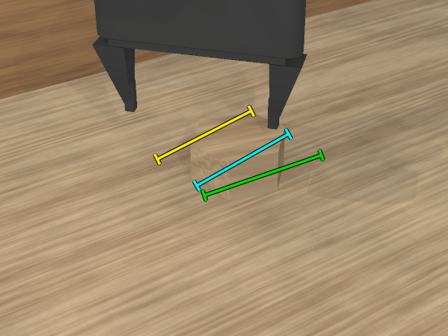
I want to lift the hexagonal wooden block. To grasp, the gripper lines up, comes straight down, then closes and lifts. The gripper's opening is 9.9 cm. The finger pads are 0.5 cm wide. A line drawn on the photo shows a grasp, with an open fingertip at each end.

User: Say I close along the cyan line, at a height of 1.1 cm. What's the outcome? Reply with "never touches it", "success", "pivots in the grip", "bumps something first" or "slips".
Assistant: success
